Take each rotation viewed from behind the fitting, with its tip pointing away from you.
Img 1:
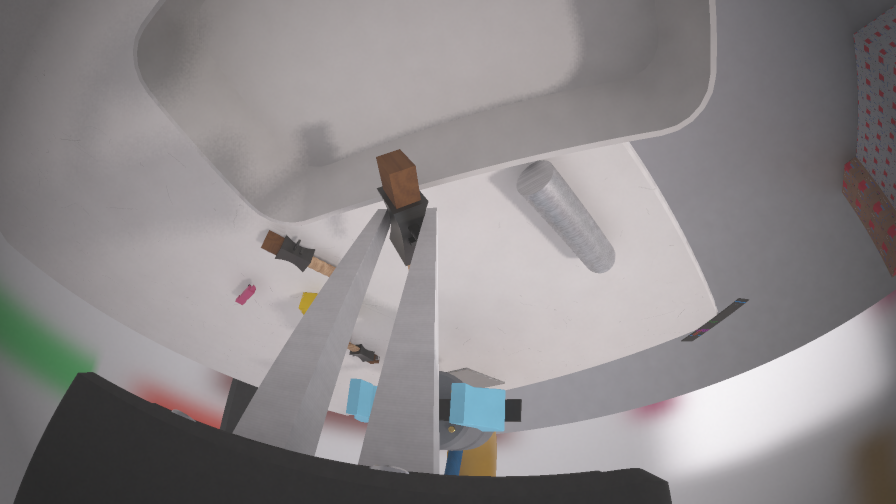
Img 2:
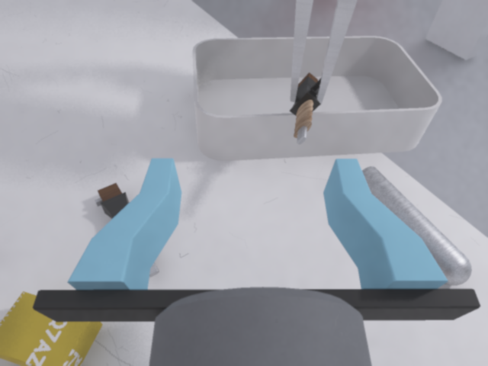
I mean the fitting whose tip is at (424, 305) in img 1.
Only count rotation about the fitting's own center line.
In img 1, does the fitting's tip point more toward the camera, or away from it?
away
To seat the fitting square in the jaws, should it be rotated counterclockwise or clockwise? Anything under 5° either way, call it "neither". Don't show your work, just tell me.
clockwise
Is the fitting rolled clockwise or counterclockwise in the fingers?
counterclockwise
